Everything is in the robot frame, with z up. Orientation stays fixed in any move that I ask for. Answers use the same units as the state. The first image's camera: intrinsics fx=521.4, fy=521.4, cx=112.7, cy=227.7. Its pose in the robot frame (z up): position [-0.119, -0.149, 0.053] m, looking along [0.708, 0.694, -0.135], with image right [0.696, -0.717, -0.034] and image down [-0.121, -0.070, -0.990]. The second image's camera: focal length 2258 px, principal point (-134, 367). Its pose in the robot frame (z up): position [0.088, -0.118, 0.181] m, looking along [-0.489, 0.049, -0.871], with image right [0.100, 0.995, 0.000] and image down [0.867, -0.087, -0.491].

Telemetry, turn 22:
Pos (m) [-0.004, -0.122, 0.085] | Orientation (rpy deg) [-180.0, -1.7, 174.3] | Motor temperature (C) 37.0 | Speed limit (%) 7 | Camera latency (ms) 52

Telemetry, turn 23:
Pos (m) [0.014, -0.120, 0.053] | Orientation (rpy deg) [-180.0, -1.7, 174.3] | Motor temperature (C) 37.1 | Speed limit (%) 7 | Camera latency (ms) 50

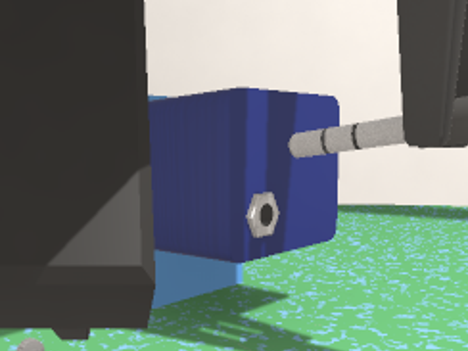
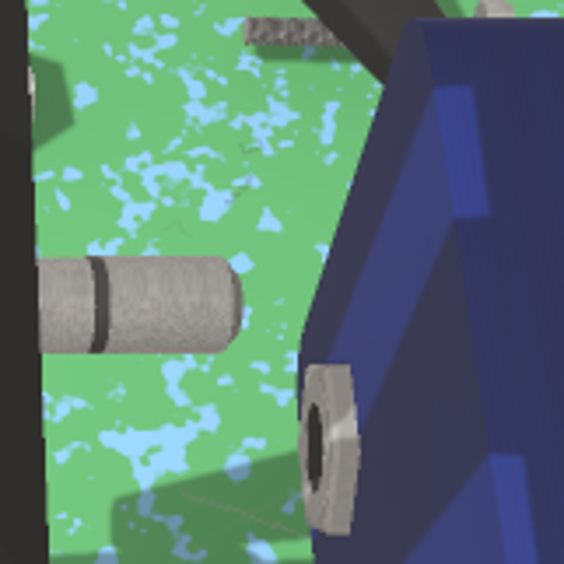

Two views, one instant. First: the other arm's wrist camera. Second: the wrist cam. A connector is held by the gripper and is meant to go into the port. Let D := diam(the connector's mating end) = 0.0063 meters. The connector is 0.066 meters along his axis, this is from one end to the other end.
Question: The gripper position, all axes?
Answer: [0.014, -0.120, 0.053]
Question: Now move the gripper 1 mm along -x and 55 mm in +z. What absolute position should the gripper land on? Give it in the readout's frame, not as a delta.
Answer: [0.013, -0.120, 0.108]
